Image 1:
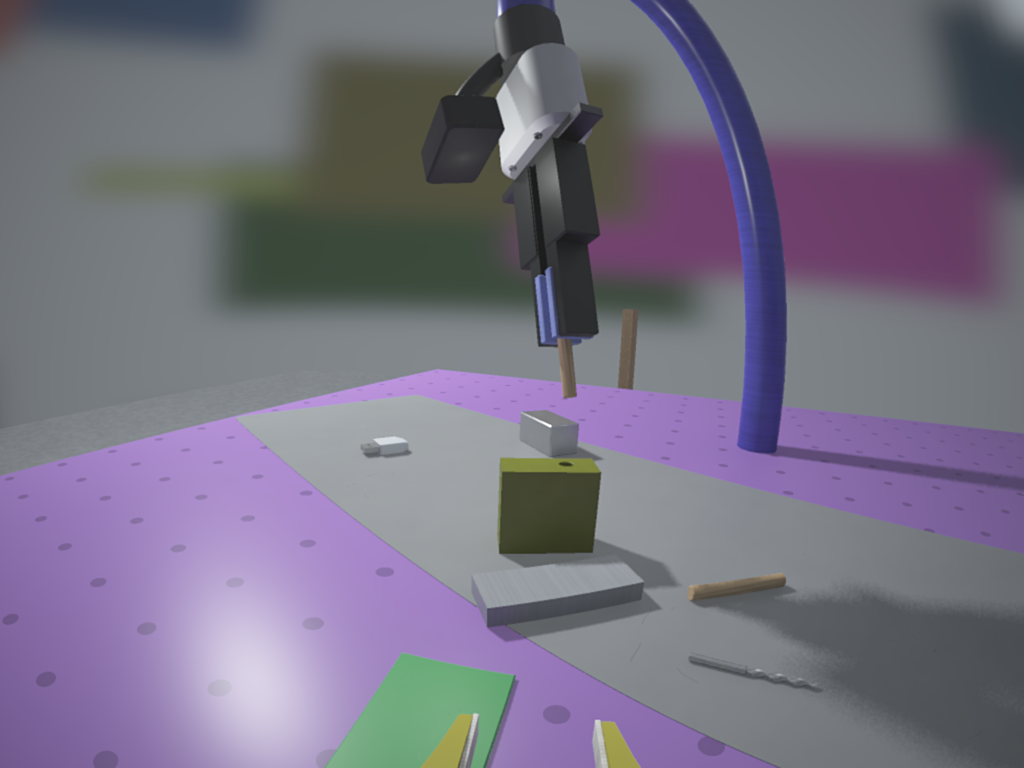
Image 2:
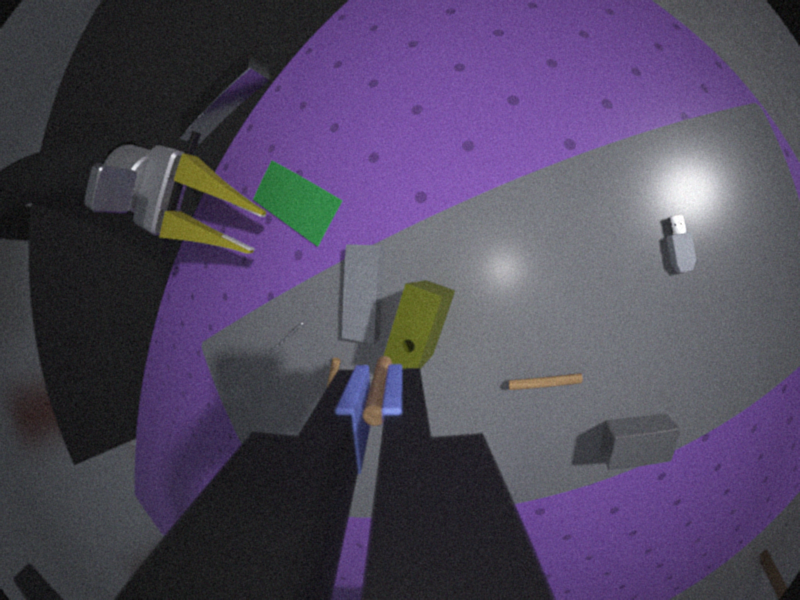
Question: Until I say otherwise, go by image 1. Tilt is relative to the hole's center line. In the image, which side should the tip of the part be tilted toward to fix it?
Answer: Left

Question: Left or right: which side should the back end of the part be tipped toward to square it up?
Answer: Right

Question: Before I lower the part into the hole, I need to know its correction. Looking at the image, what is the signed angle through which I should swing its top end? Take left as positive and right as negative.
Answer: -9°

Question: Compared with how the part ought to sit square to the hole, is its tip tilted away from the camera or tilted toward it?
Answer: Toward it

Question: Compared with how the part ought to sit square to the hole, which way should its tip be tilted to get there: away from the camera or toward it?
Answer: Away from the camera

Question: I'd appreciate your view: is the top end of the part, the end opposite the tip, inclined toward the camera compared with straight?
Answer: No
